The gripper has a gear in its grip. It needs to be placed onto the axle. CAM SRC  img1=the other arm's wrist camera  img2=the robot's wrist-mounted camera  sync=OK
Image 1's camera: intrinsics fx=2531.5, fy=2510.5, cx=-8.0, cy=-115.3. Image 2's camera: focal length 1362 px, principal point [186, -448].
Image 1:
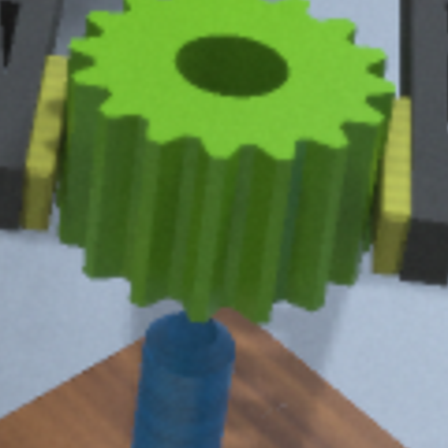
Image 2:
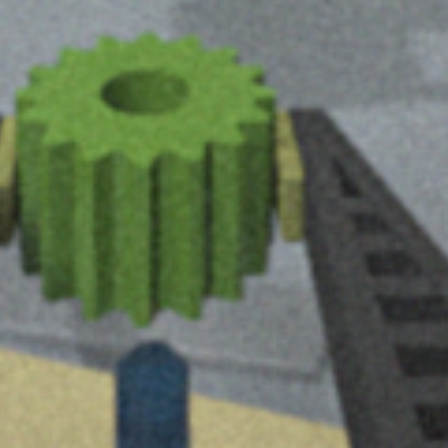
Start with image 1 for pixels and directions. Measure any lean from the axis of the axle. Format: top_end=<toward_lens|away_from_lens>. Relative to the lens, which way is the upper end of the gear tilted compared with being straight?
top_end=away_from_lens

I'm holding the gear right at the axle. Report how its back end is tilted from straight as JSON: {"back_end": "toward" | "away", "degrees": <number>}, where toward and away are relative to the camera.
{"back_end": "away", "degrees": 6}

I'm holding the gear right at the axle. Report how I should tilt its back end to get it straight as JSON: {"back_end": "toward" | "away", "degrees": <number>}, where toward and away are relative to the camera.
{"back_end": "toward", "degrees": 6}
